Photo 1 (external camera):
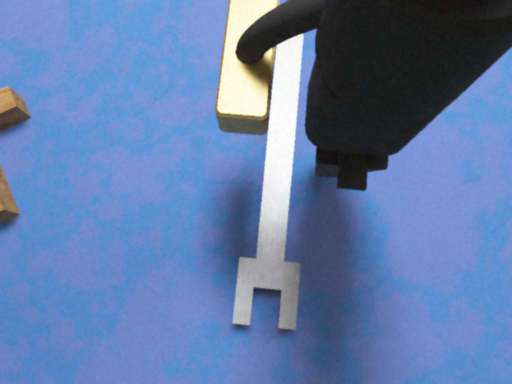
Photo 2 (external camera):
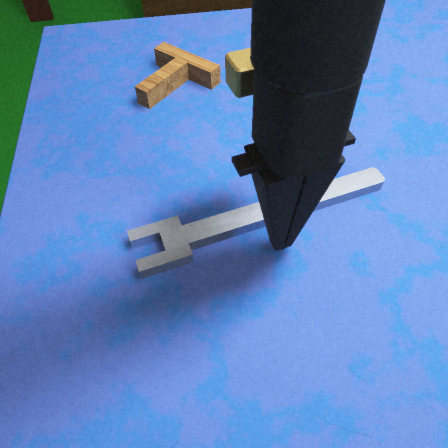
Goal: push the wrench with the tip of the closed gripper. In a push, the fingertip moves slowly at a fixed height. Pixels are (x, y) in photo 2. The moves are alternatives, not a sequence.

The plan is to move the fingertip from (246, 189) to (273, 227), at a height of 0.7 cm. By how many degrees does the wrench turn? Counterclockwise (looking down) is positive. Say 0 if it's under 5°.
-13

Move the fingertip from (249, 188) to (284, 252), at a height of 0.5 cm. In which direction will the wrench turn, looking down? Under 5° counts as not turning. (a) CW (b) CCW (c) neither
a

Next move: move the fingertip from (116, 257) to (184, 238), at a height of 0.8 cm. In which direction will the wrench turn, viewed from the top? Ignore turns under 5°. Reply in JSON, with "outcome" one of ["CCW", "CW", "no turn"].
{"outcome": "no turn"}

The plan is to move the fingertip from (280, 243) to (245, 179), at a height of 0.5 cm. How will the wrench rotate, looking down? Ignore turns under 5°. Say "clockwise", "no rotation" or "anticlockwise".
anticlockwise

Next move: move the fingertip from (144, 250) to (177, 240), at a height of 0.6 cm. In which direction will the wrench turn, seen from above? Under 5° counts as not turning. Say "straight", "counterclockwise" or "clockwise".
straight

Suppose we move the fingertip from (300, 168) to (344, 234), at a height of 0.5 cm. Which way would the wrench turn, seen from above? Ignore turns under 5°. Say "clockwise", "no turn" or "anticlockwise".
clockwise

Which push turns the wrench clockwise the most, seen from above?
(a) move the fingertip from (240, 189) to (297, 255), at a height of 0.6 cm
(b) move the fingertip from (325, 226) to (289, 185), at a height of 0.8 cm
(a)

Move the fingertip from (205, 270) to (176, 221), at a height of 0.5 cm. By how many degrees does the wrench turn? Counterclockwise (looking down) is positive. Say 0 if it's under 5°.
-21

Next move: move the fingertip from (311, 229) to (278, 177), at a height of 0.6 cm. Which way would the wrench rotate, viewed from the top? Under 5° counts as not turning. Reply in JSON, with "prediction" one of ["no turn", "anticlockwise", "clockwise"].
{"prediction": "anticlockwise"}

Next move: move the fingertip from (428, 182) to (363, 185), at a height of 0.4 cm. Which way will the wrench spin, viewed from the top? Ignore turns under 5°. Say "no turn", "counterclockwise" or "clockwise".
no turn

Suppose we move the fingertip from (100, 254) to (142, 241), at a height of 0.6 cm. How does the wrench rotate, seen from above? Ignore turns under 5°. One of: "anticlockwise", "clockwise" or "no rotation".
no rotation

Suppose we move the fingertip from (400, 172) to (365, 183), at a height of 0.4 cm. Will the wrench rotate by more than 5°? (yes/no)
no
